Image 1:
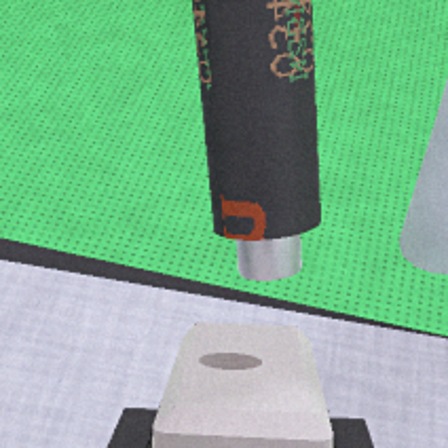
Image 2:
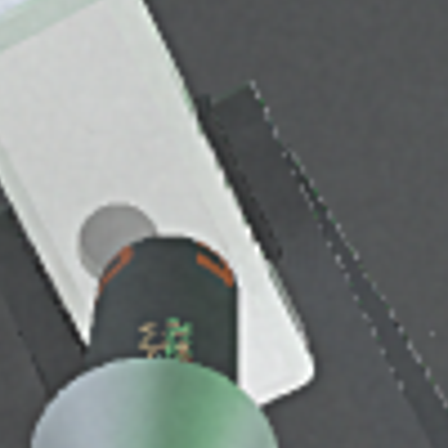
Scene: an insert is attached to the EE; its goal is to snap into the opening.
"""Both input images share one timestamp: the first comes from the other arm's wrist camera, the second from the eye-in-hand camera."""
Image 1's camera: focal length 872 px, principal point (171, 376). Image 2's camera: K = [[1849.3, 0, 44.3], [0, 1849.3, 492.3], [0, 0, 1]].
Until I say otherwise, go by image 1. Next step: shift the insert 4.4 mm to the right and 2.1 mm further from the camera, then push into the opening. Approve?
No. That move goes the wrong way. Swing the insert's rear end 7° to the right and 9° further from the camera, pivoting on its leading end. Move the insert 4.4 mm to the left and 2.1 mm further from the camera. Then guide it straight in.
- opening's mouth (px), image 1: (230, 361)
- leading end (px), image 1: (270, 270)
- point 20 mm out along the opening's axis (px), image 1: (236, 200)
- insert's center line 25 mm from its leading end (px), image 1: (255, 50)
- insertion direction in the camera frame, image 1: [-0.02, 0.96, 0.28]
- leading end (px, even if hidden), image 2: (170, 274)
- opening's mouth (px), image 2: (118, 245)
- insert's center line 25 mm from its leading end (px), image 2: (158, 407)
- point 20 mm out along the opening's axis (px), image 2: (113, 297)
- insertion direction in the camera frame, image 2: [0.06, -0.35, 0.93]
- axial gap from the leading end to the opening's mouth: 12.0 mm
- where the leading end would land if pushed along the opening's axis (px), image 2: (169, 244)
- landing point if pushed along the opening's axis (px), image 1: (265, 367)
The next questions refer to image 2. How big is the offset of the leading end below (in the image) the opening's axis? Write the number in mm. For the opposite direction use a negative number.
-0.2
